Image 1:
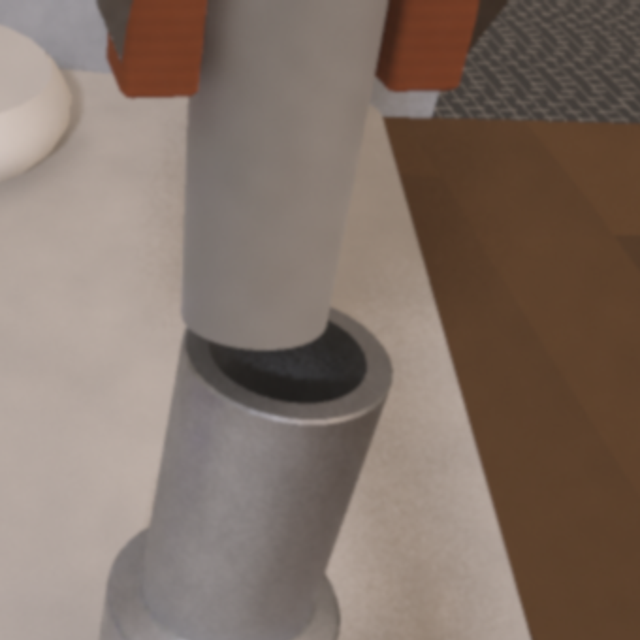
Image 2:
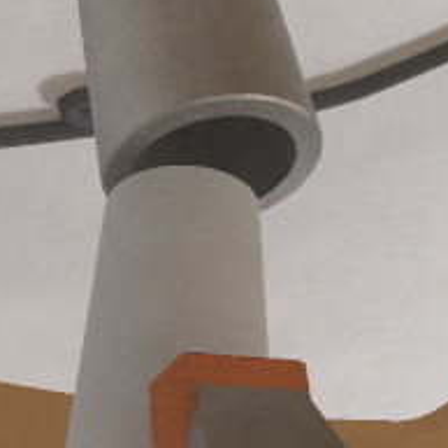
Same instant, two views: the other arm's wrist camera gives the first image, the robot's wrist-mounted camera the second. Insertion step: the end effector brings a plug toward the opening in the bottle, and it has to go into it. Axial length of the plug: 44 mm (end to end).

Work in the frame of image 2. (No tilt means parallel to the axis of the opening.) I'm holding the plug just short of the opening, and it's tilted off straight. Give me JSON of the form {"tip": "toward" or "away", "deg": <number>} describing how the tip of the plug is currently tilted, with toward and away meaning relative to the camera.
{"tip": "away", "deg": 3}
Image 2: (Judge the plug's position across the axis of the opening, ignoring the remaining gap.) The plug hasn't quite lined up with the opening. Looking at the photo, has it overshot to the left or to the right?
It has overshot to the left.
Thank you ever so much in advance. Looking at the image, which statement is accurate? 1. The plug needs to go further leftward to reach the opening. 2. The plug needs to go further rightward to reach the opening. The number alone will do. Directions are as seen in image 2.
2
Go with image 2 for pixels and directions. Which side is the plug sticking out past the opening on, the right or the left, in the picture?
left
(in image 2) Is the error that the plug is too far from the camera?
Yes
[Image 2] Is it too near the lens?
No
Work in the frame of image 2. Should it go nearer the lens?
Yes
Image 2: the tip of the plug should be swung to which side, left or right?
left
